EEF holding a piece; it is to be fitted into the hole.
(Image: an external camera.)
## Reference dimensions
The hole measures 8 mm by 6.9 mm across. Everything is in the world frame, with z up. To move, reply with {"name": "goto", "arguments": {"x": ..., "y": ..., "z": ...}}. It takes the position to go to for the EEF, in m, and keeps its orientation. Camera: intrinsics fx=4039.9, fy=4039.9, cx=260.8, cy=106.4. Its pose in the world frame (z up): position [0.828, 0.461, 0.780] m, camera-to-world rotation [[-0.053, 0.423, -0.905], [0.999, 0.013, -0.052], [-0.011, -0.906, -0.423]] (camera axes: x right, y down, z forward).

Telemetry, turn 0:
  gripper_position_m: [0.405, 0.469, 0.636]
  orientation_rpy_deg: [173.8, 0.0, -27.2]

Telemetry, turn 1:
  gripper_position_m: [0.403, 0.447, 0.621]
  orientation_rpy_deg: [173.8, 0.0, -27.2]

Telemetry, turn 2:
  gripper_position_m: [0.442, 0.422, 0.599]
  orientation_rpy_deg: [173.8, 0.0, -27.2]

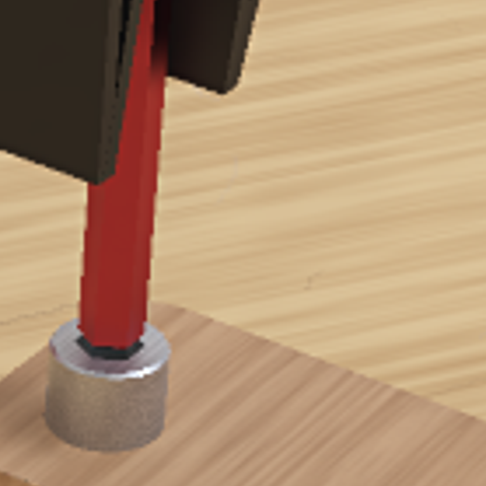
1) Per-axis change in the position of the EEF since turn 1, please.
[0.039, -0.025, -0.022]

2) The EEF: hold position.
{"name": "goto", "arguments": {"x": 0.442, "y": 0.422, "z": 0.599}}
